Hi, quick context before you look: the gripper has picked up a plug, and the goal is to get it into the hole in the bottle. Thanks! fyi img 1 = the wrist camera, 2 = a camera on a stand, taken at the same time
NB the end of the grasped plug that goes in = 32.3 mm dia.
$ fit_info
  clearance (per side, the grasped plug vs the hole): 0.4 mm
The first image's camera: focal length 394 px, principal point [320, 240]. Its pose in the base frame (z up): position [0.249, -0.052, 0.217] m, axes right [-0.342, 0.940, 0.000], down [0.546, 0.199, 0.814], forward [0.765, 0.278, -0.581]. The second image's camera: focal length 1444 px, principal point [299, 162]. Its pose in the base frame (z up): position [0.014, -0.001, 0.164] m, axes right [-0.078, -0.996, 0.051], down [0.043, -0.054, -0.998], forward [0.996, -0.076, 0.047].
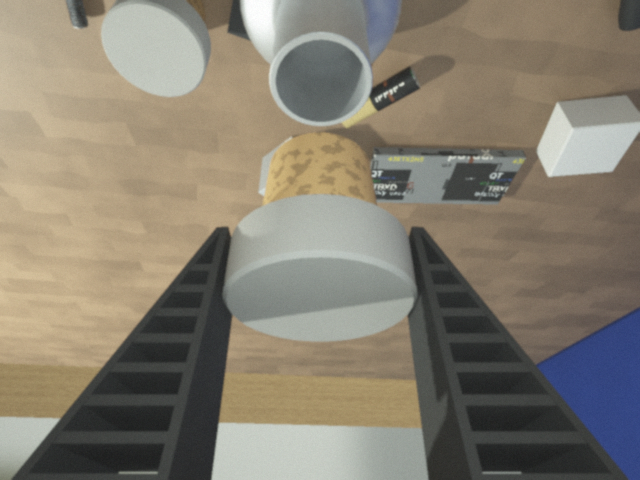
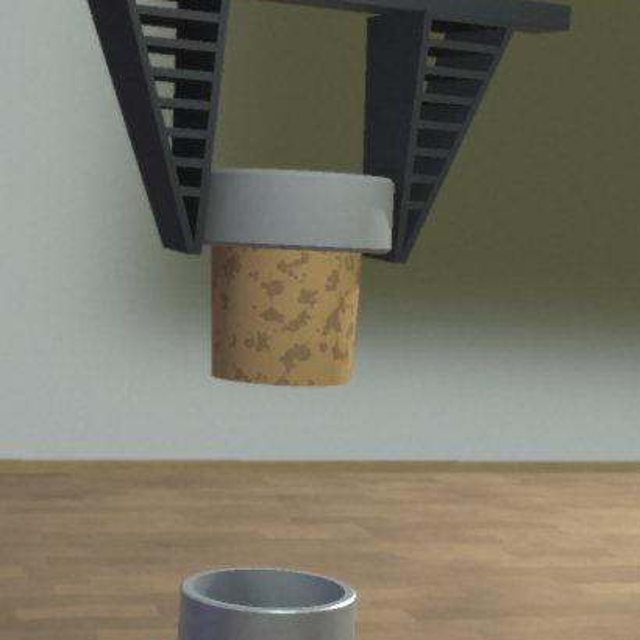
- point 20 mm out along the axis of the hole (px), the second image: [273, 494]
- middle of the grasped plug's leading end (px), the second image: [280, 378]
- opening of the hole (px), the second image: [268, 587]
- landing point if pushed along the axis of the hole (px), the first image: [319, 84]
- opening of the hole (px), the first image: [321, 84]
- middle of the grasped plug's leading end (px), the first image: [319, 172]
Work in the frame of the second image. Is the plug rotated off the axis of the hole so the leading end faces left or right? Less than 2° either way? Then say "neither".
neither
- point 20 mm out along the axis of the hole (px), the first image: [321, 119]
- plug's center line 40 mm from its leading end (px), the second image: [289, 193]
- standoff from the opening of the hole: 44.9 mm
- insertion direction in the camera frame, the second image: [-0.05, 1.00, -0.05]
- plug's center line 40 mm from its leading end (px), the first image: [319, 291]
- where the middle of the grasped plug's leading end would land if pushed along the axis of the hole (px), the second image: [269, 587]
